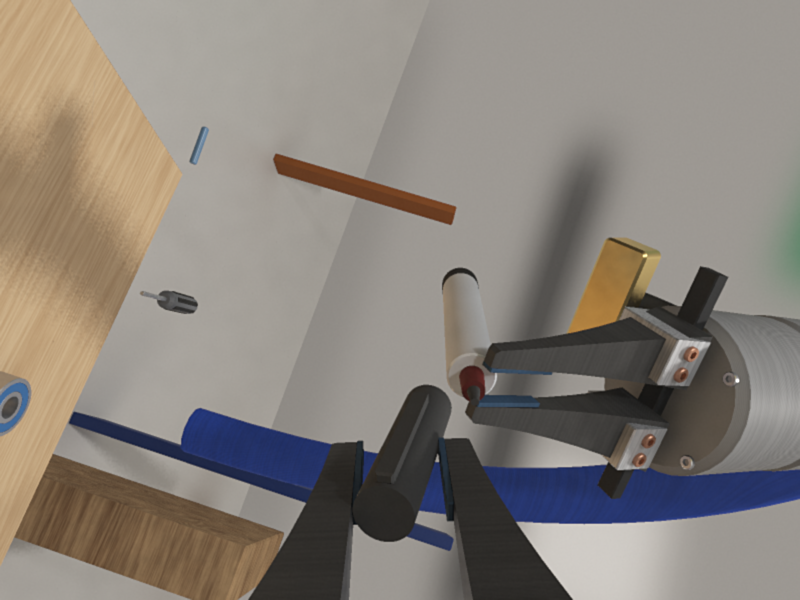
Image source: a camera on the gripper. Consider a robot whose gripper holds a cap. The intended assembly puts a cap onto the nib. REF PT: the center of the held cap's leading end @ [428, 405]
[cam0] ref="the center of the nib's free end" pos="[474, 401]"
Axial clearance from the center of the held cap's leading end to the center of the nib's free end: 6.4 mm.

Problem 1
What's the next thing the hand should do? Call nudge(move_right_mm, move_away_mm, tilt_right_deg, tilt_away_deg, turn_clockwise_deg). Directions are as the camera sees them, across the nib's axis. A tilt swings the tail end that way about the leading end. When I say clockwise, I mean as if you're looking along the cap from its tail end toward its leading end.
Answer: nudge(13.0, 2.9, 10, 3, 0)
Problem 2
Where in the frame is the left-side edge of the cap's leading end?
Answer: [405, 405]
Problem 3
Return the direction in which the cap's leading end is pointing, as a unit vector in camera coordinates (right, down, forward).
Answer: [0.22, -0.28, 0.93]
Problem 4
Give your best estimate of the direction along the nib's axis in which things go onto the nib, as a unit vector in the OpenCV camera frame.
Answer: [0.05, -0.33, 0.94]
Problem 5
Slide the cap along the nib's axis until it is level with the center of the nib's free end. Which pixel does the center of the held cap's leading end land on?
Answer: [428, 395]
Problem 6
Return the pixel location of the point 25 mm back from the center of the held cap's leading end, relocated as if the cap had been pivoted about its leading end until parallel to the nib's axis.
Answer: [427, 456]
